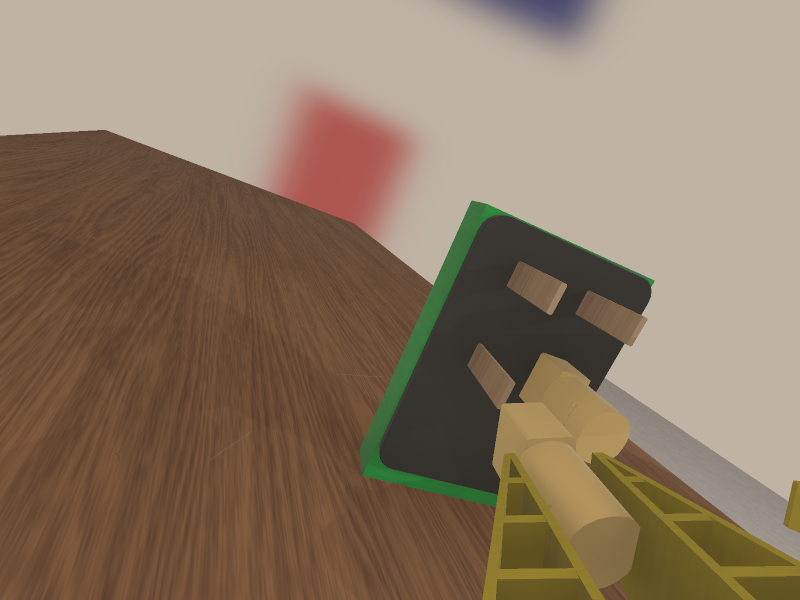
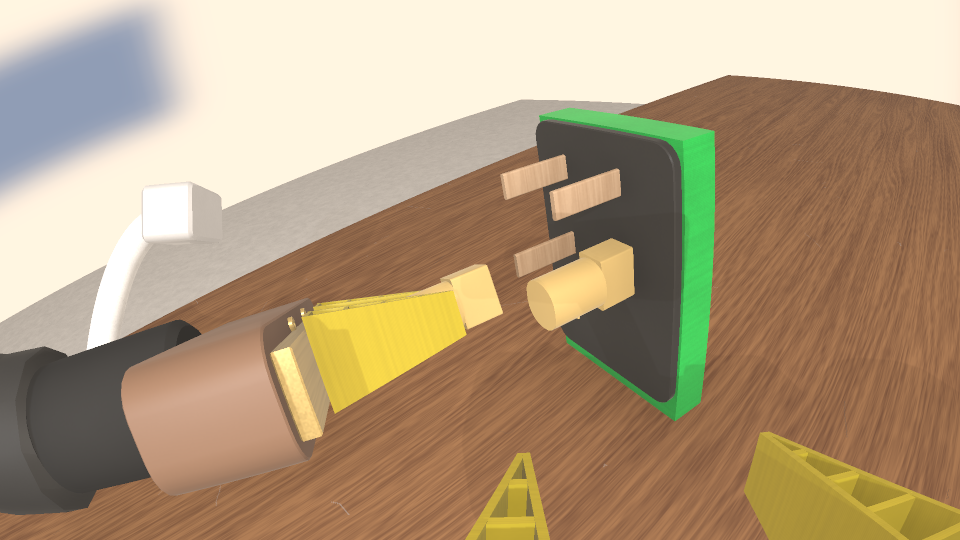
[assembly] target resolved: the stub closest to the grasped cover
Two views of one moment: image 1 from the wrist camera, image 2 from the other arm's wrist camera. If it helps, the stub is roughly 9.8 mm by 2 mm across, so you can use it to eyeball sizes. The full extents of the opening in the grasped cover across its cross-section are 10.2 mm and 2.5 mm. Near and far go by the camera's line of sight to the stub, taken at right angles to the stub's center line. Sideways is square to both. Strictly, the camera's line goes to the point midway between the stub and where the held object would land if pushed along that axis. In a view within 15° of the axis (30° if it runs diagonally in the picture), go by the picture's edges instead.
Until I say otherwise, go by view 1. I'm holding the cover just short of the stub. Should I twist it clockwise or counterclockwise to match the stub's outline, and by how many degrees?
Clockwise, 19 degrees.

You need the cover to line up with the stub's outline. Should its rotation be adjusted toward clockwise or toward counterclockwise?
It should be adjusted toward clockwise.

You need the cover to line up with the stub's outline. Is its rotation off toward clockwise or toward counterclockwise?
It's off toward counterclockwise.

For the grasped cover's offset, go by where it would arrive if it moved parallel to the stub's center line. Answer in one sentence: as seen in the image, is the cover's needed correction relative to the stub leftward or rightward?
Its needed correction is rightward.

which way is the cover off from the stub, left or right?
left

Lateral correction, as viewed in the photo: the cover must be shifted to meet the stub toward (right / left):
Right

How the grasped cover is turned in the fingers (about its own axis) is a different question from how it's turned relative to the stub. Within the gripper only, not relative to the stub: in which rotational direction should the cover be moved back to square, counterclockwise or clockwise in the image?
Counterclockwise

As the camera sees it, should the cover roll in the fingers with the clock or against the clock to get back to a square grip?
against the clock

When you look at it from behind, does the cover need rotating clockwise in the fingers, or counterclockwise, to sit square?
counterclockwise

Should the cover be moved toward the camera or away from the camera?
toward the camera

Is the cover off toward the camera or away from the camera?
away from the camera

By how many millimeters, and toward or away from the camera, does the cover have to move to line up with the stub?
2 mm toward the camera.
